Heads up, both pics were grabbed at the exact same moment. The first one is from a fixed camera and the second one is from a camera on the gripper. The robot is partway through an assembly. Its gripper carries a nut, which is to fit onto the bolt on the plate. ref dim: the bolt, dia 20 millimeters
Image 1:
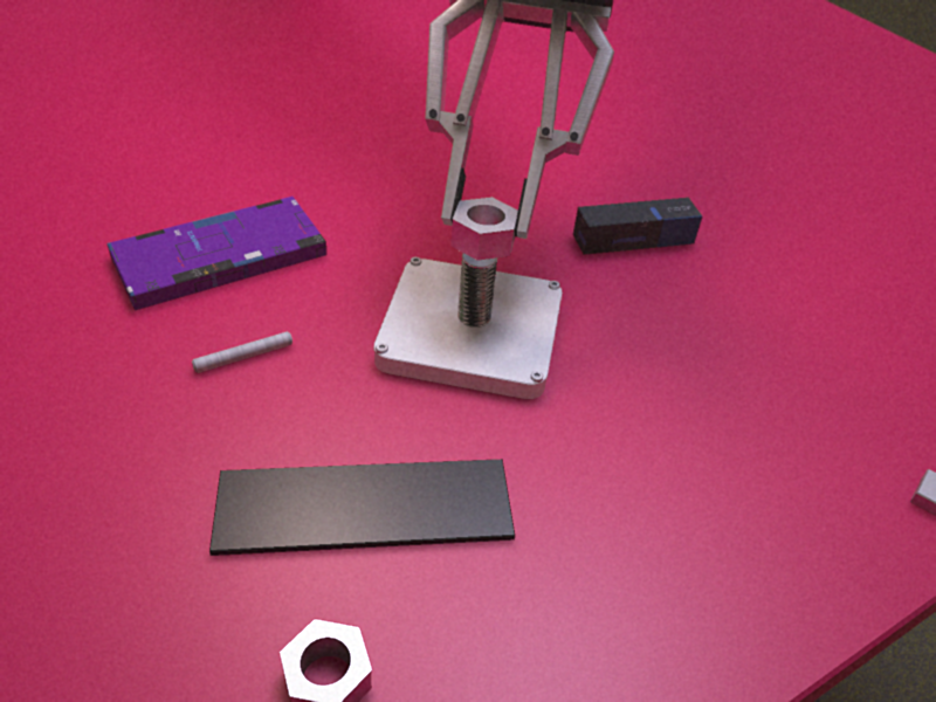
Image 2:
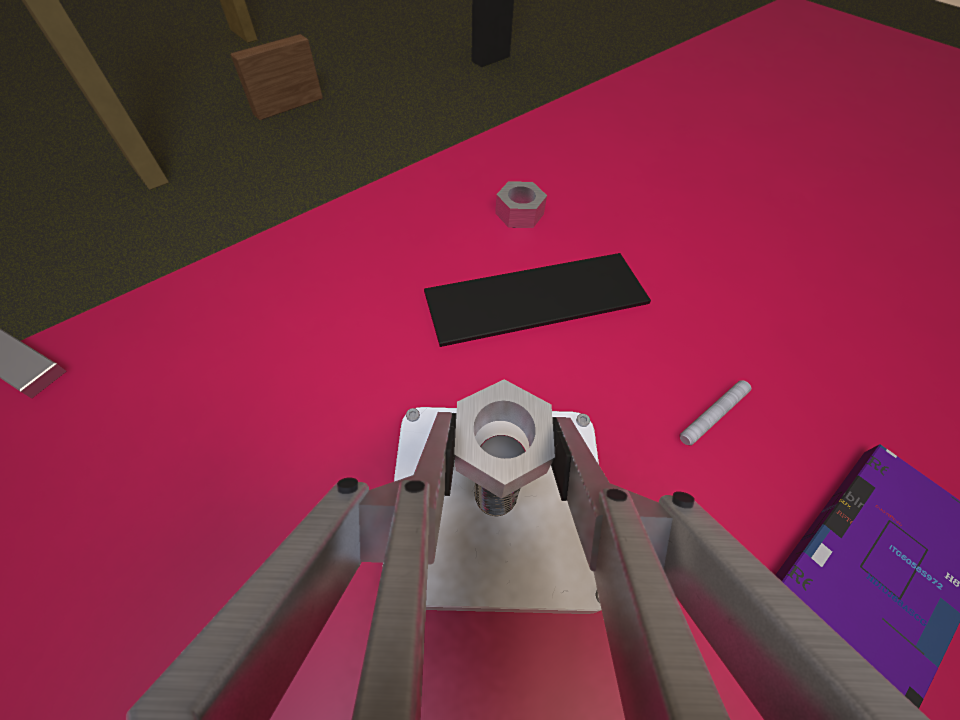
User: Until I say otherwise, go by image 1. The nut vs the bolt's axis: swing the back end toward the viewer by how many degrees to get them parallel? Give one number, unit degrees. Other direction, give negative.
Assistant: 3.2

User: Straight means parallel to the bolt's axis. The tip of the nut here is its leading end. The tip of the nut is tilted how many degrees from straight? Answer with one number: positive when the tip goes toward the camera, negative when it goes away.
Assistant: +3.2°

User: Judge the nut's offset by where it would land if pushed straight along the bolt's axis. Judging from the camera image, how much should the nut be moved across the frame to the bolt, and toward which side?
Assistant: 1.1 mm toward the left

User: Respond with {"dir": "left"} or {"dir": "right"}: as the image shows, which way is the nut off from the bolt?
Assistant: {"dir": "right"}
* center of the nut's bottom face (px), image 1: (483, 241)
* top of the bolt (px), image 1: (479, 255)
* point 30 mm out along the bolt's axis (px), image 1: (484, 210)
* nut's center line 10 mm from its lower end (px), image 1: (485, 226)
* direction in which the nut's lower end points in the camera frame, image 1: [-0.08, 0.75, 0.65]
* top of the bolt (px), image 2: (502, 457)
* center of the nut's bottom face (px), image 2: (501, 446)
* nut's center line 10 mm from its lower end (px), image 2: (503, 436)
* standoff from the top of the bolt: 9.7 mm
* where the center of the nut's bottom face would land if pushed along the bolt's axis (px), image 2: (499, 457)
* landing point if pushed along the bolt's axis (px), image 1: (481, 256)

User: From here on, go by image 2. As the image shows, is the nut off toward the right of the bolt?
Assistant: No

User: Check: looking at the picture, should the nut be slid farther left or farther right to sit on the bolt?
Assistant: Farther right
